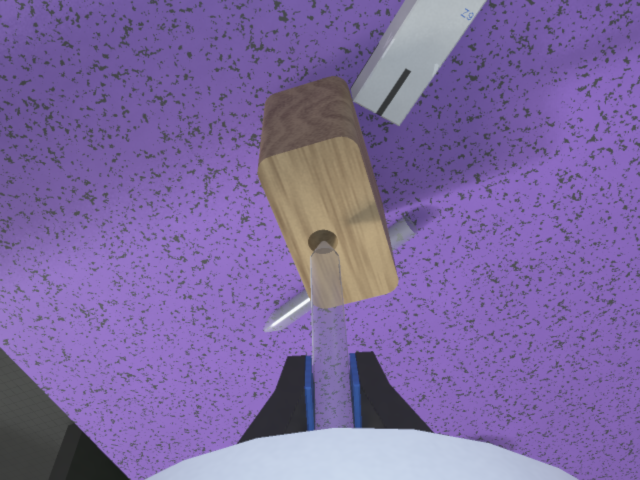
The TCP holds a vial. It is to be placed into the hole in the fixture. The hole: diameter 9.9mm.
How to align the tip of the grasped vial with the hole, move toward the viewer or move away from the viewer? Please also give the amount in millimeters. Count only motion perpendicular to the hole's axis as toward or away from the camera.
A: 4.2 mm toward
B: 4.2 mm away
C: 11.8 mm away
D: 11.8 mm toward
B
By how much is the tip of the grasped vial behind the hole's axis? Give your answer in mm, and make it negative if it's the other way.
-4.2
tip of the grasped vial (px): [323, 243]
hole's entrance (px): [323, 242]
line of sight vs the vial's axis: 36°
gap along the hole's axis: 6.8 mm
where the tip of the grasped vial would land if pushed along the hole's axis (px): [323, 231]
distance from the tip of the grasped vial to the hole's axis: 4.2 mm
